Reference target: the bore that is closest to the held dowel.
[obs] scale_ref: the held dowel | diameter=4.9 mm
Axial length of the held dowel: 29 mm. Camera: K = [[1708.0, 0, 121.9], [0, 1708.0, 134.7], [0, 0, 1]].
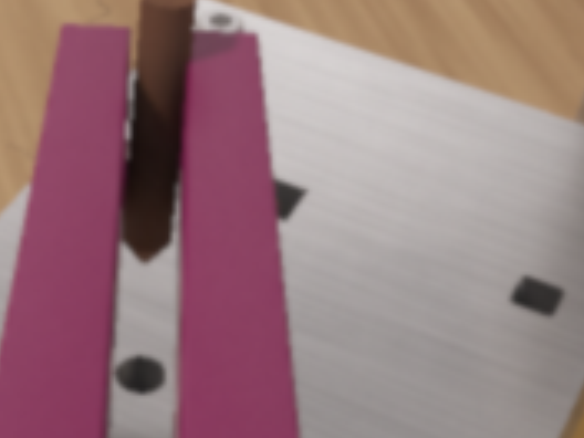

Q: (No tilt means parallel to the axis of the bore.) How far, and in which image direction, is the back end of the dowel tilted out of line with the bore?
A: 2.0° to the right

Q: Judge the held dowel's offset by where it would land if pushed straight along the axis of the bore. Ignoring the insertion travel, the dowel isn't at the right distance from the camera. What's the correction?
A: Bring it closer to the camera.

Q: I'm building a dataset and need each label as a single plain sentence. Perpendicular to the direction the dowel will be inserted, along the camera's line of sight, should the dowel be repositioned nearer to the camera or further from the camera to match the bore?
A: It should be repositioned nearer to the camera.

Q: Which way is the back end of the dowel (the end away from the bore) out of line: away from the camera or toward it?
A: Away from the camera

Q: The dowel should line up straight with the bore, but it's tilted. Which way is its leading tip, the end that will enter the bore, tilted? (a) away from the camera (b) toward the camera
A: b

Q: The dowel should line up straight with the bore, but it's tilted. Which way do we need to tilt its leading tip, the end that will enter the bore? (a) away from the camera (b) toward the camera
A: a
